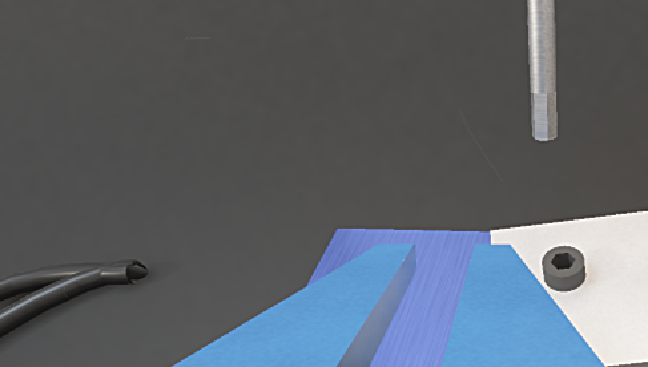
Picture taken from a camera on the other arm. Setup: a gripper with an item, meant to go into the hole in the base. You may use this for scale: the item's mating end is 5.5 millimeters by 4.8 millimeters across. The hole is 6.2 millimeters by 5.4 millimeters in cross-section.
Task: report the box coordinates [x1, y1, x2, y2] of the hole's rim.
[551, 252, 575, 269]
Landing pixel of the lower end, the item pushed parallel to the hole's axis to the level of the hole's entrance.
[557, 249]
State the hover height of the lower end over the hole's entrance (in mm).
33.9
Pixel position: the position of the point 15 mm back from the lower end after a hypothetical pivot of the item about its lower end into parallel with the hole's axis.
[537, 75]
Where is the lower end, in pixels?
[544, 137]
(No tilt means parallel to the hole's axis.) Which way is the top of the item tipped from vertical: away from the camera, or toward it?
away
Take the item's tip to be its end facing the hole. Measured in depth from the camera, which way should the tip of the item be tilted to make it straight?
Away from the camera
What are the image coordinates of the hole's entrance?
[563, 260]
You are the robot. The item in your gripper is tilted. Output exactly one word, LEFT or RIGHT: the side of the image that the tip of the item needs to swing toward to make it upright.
RIGHT
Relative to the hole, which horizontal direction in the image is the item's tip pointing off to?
Left
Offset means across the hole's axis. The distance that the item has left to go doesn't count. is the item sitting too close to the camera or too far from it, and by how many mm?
too far from the camera, 4.3 mm
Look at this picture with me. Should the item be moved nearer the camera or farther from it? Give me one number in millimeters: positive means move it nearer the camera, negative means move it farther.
+4.3 mm
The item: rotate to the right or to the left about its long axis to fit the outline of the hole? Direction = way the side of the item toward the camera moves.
Right
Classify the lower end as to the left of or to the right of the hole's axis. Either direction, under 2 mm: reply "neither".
neither
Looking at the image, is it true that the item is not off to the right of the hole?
Yes
